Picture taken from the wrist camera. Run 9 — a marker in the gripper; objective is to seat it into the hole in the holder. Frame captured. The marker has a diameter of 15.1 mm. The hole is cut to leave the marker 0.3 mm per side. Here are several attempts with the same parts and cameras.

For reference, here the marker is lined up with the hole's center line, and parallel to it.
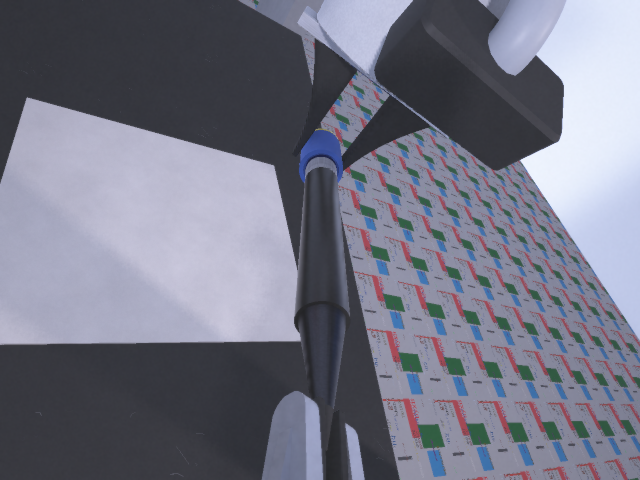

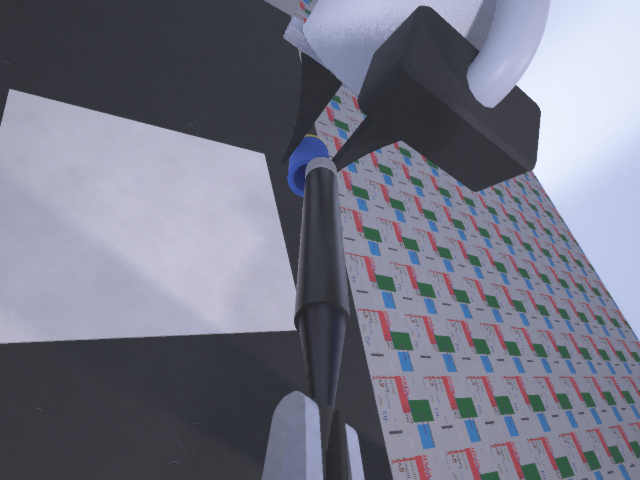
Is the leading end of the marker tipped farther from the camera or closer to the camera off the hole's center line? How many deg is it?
farther, 3°
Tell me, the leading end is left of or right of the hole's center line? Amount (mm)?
right, 6.0 mm
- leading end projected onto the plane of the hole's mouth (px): (321, 169)

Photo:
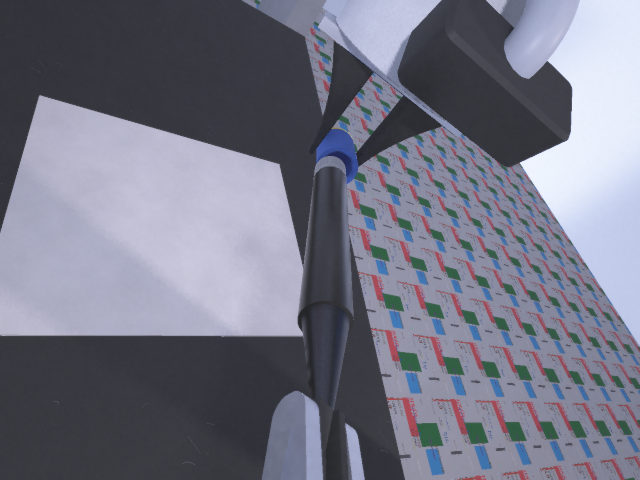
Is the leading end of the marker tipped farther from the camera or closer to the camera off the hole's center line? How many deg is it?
0°
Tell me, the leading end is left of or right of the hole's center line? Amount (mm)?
left, 3.5 mm
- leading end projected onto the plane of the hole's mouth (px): (329, 162)

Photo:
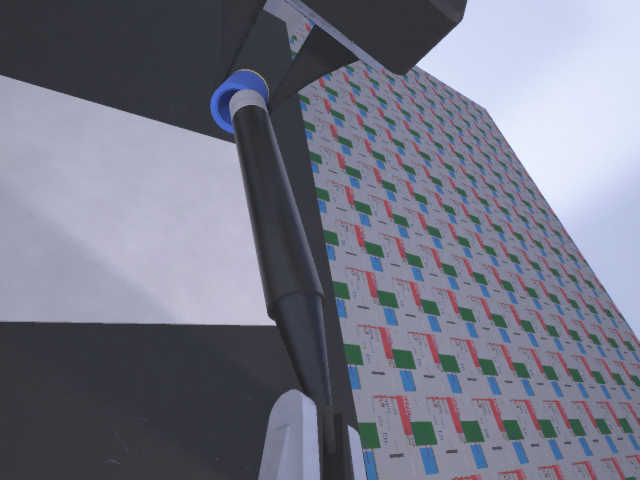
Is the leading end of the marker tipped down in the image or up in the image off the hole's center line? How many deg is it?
up, 15°
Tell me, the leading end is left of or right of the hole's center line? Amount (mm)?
right, 5.6 mm
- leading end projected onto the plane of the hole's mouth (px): (248, 103)

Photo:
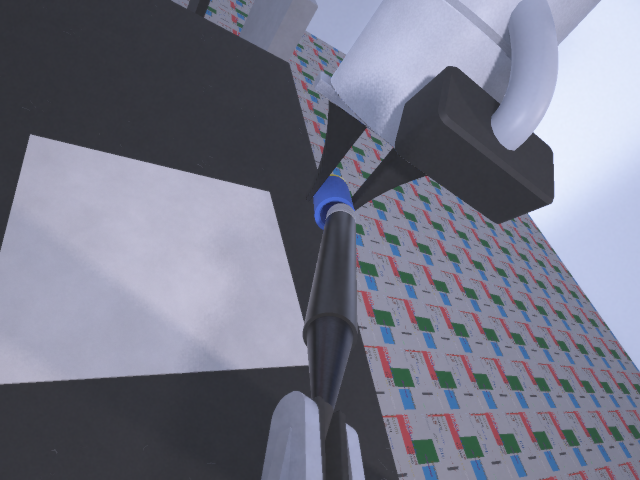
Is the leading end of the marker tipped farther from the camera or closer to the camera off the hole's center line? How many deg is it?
farther, 10°
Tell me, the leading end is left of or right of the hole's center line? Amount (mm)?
right, 3.1 mm
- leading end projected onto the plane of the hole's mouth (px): (340, 211)

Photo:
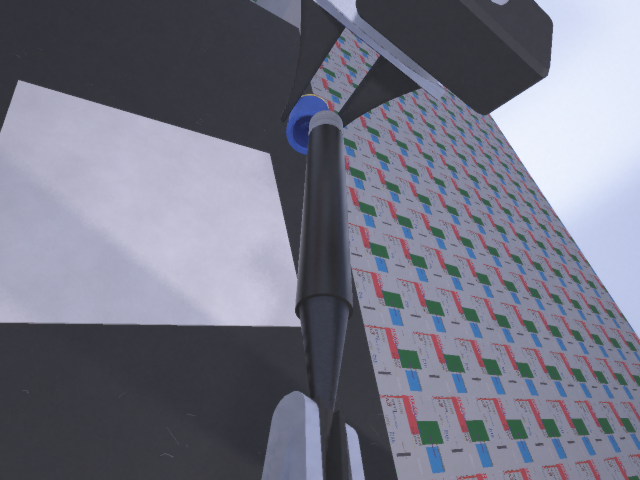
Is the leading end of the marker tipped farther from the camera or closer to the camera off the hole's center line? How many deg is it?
closer, 11°
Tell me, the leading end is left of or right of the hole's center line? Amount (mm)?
right, 8.0 mm
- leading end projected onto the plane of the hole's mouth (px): (325, 119)

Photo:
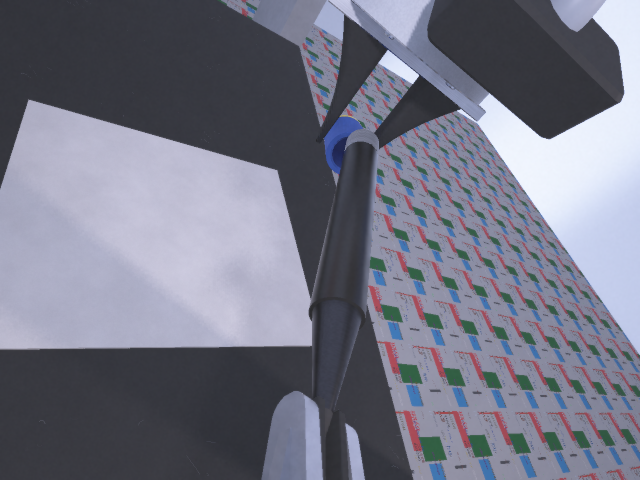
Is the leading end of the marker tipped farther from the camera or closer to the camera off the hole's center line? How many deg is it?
closer, 5°
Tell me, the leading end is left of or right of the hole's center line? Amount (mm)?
right, 7.7 mm
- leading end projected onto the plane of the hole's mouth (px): (362, 142)

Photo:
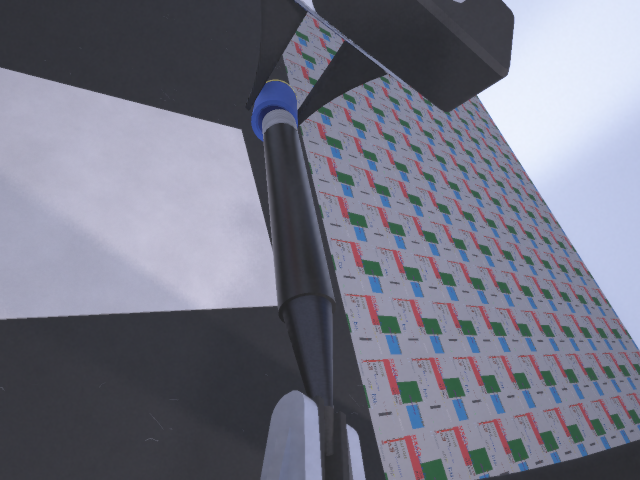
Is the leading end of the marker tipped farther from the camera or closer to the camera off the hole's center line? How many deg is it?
closer, 6°
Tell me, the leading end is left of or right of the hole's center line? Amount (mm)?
right, 2.0 mm
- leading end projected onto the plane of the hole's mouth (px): (279, 118)
